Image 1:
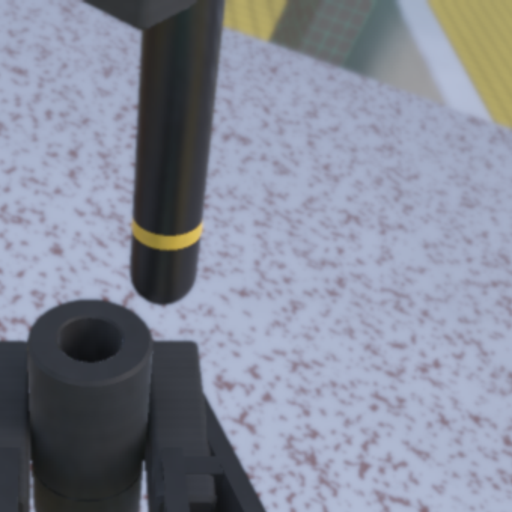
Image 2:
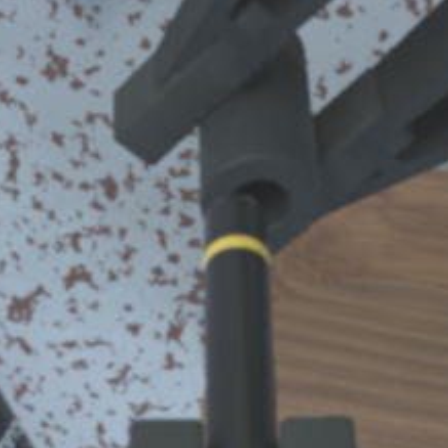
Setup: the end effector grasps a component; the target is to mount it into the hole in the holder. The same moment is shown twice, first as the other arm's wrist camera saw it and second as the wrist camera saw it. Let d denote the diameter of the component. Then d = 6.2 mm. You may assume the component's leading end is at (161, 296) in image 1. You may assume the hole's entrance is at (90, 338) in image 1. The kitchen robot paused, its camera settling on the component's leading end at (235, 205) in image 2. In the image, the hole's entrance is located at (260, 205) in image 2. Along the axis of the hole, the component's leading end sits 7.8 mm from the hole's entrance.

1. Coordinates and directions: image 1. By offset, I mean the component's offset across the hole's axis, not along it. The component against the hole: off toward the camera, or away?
toward the camera

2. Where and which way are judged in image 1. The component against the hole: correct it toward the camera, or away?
away

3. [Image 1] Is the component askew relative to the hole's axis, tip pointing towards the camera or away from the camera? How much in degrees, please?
towards, 0.7°
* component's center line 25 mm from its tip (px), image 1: (180, 52)
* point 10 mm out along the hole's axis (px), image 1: (91, 260)
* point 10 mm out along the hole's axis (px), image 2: (264, 269)
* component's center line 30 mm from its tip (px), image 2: (242, 434)
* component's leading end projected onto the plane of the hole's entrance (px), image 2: (232, 156)
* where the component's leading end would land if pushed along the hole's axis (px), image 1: (156, 356)

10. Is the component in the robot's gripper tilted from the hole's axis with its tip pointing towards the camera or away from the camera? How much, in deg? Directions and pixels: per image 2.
towards, 0.6°
